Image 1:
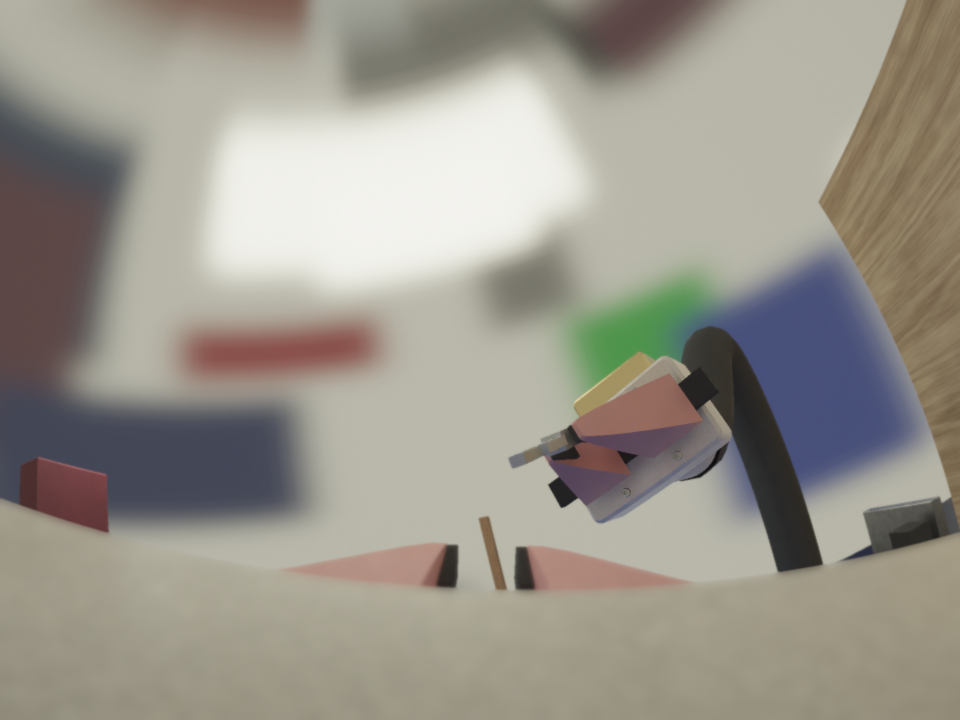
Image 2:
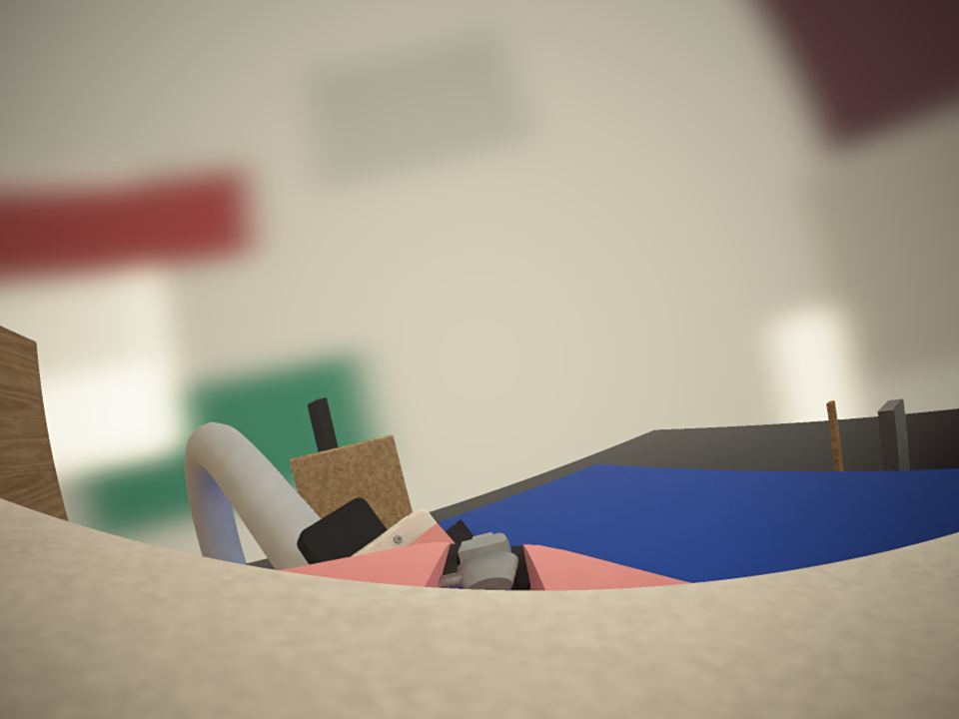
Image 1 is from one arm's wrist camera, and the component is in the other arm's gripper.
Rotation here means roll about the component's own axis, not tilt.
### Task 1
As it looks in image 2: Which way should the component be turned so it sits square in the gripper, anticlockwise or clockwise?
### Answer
Clockwise
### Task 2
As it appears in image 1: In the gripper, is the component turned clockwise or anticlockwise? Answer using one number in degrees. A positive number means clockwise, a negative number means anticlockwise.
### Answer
15
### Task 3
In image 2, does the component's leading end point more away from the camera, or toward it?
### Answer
Away
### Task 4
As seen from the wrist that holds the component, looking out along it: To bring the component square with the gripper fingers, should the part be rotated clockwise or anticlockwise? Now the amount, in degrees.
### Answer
15° clockwise
